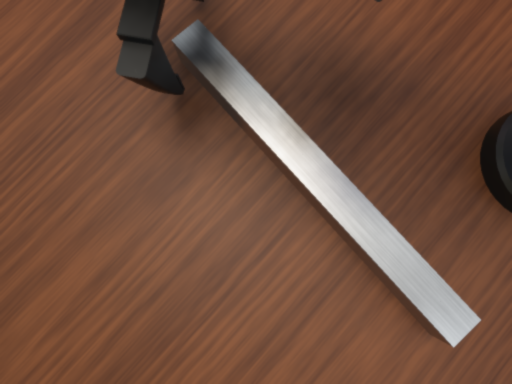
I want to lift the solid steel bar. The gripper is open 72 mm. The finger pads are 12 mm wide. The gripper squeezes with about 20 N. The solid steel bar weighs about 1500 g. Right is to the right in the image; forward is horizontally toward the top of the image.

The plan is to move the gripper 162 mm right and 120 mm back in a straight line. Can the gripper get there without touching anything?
No
